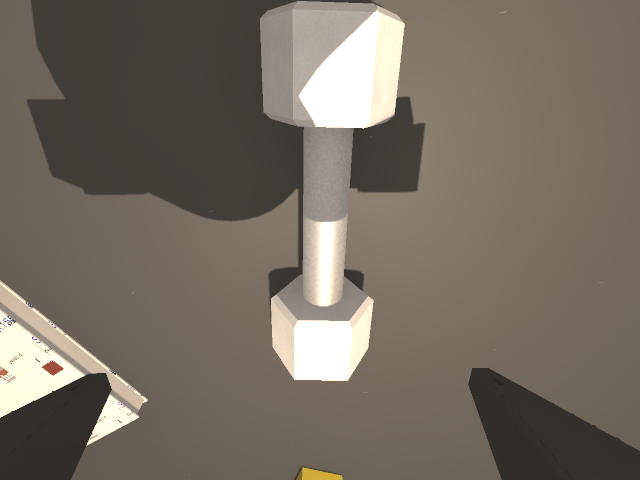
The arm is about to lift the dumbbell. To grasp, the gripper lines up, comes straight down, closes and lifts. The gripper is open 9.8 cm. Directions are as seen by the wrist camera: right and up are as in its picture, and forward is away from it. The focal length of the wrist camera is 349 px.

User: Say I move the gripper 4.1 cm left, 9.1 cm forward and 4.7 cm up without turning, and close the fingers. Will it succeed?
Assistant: No.

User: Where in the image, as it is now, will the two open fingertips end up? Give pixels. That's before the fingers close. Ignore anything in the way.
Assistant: [136, 222] and [320, 221]
